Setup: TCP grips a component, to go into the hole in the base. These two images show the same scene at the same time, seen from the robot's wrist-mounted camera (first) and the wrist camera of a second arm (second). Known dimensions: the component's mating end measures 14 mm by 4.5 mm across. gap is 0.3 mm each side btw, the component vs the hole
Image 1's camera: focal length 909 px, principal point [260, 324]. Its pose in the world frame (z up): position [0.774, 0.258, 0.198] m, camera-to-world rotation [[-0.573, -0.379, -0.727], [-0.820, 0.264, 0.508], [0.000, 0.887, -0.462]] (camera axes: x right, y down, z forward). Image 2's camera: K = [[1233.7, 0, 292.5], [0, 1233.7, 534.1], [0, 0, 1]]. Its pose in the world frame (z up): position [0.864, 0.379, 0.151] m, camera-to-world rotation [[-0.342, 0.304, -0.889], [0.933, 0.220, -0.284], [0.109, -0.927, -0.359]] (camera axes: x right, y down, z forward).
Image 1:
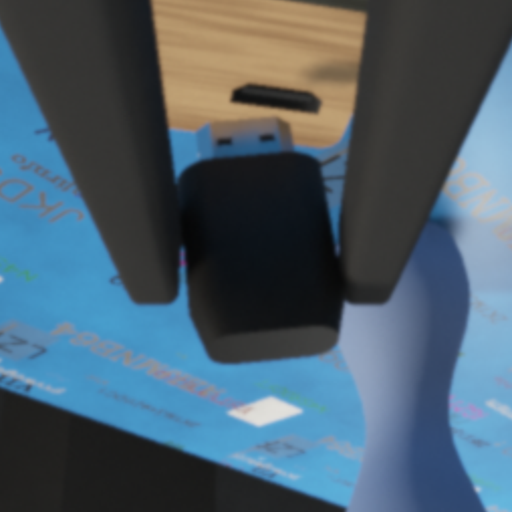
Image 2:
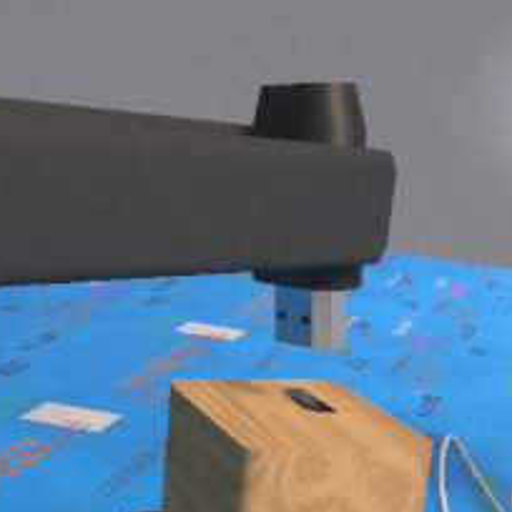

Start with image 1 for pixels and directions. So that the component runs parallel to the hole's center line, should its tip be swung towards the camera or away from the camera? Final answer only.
Towards
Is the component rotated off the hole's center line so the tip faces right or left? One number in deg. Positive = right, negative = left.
-7
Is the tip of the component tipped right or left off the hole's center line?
Left
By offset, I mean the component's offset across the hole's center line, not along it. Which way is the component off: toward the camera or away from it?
Toward the camera, 5.4 mm.
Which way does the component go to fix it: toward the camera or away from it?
Away from the camera, 5.4 mm.
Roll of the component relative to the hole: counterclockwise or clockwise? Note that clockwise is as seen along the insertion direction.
Counterclockwise
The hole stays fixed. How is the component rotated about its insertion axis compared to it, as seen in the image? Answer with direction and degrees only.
counterclockwise 11 degrees
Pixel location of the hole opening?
[277, 98]
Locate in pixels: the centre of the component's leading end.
[242, 128]
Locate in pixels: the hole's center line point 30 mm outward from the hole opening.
[279, 259]
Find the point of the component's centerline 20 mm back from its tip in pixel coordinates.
[258, 237]
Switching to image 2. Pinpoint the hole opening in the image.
[306, 400]
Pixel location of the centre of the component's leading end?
[305, 344]
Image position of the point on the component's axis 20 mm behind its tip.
[306, 208]
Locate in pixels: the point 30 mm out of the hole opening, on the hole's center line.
[328, 209]
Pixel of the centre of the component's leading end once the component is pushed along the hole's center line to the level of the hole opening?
[297, 411]
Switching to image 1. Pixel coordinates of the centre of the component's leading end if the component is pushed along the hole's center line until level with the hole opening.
[243, 74]
